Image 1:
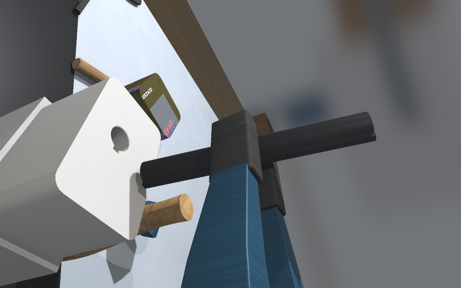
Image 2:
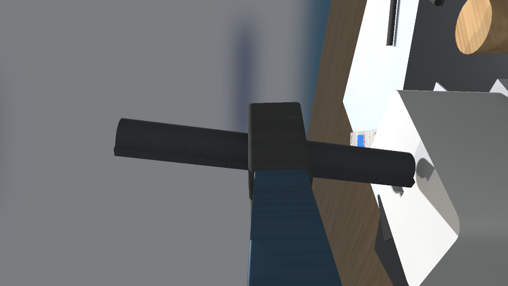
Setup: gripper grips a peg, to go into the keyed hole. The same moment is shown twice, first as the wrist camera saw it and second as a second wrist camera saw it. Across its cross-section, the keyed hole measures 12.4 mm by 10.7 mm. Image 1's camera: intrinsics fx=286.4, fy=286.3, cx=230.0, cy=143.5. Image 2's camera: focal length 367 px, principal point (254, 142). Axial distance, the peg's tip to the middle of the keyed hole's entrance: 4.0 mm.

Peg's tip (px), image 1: (146, 173)
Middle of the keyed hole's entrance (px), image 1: (120, 138)
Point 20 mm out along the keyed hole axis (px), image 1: (162, 123)
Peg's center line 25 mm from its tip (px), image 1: (202, 161)
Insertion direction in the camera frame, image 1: [-0.92, 0.30, 0.27]
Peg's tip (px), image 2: (406, 168)
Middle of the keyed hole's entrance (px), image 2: (396, 179)
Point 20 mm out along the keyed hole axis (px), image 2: (342, 178)
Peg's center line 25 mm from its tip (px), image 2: (331, 159)
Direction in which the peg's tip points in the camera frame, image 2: [0.99, 0.12, 0.12]
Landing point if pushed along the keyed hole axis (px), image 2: (418, 168)
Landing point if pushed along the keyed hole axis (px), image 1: (138, 176)
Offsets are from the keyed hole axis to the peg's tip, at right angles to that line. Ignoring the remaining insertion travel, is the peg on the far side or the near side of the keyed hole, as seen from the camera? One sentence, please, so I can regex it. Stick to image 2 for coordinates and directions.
It is on the near side.
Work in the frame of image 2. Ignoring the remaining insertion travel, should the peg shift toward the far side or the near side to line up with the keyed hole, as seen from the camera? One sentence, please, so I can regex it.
It should shift toward the far side.
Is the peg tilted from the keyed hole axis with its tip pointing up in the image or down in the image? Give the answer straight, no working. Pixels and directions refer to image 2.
Down
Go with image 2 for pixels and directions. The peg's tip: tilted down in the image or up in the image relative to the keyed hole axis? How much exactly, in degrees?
Down, 5.1°
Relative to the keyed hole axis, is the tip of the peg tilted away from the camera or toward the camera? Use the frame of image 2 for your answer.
Away
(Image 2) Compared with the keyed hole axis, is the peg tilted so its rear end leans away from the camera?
No
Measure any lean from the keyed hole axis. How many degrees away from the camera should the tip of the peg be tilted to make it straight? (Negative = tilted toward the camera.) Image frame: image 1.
4.7°
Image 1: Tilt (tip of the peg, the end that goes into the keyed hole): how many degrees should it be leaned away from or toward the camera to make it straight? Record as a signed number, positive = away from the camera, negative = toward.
4.7°
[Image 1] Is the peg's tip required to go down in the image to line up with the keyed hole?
No
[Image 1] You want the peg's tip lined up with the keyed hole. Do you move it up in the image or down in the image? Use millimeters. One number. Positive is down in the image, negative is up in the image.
-17.1
